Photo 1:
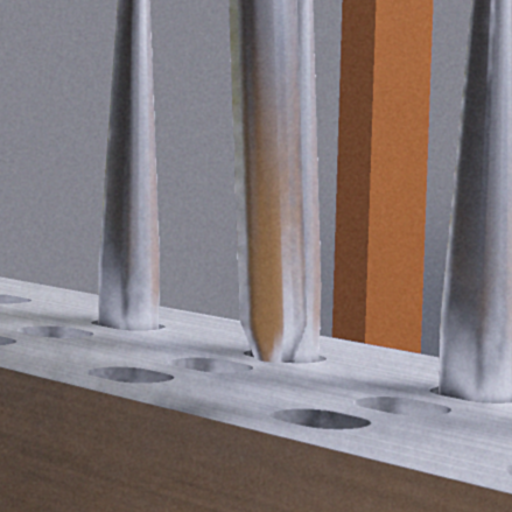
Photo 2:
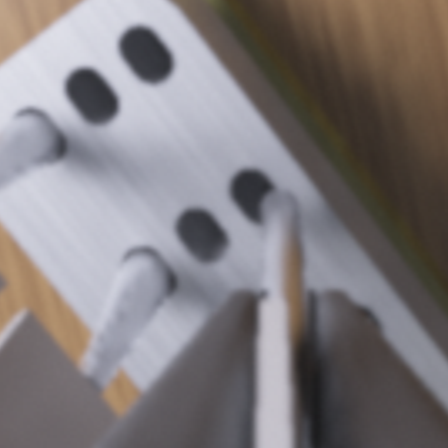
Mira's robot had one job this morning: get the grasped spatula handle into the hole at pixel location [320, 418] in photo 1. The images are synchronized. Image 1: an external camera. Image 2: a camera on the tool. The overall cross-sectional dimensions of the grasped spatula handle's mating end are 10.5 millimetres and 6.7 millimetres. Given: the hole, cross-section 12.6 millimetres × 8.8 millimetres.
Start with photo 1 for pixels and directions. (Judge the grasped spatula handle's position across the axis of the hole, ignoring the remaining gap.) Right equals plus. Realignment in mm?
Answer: 5 mm

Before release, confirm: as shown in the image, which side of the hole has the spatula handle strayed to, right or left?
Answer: Left

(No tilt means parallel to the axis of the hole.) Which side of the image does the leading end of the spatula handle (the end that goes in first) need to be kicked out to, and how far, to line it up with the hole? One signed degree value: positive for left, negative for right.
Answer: 3°
